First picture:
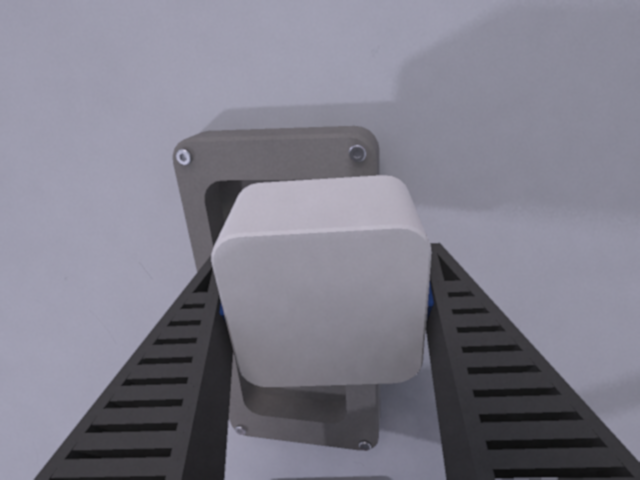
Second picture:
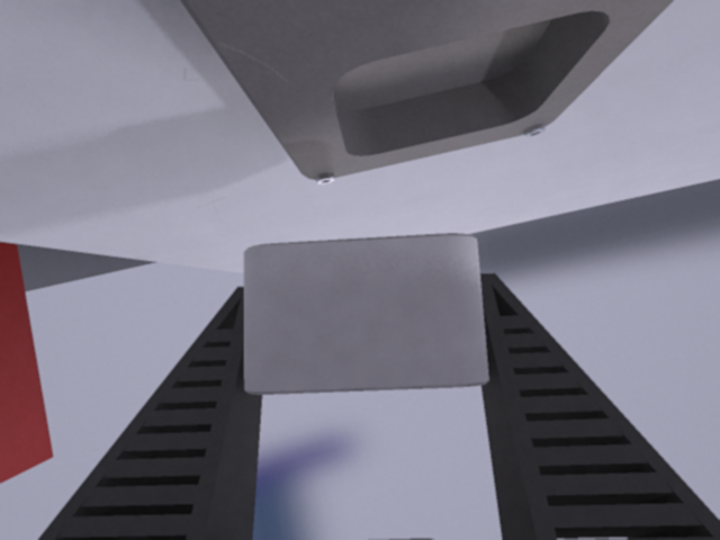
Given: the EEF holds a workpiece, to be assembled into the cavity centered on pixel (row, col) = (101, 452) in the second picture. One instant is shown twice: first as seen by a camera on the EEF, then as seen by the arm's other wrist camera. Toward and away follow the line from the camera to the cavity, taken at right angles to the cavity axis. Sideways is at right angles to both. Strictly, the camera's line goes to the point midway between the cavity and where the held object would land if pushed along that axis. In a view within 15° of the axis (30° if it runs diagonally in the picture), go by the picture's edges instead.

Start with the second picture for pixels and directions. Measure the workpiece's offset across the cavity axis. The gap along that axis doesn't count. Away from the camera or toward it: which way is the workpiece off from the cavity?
away

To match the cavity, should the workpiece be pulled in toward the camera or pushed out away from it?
Pulled in
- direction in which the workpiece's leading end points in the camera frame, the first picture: [0.02, -0.51, 0.86]
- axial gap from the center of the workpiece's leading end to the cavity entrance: 25.0 mm
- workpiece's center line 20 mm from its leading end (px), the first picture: [325, 303]
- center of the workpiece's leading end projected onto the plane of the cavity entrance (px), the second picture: [339, 145]

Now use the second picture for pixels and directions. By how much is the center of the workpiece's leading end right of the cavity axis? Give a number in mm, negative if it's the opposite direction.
-24.0
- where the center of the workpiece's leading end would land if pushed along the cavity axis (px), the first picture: [340, 217]

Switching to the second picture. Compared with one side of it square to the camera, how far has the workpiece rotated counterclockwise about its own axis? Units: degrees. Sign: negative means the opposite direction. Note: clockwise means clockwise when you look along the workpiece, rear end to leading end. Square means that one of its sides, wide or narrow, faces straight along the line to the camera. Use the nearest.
3
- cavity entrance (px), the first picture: [273, 243]
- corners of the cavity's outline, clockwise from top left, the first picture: [200, 180], [335, 179], [341, 302], [222, 296]
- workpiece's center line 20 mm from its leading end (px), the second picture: [368, 355]
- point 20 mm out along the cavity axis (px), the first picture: [253, 273]

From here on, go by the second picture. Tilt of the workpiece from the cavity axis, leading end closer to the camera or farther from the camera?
farther

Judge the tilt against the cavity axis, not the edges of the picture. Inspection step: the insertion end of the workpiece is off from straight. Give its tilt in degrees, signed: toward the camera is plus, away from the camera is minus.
-7°
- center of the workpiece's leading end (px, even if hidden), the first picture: [326, 253]
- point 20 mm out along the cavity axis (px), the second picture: [476, 203]
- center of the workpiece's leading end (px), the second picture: [363, 258]
